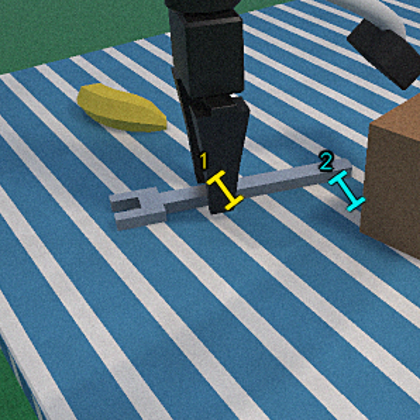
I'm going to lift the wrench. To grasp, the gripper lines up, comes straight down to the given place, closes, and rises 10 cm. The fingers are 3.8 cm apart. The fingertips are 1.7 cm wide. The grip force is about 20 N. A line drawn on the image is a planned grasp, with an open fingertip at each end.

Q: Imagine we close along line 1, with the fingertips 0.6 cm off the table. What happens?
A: It's held firmly, and lifts cleanly.
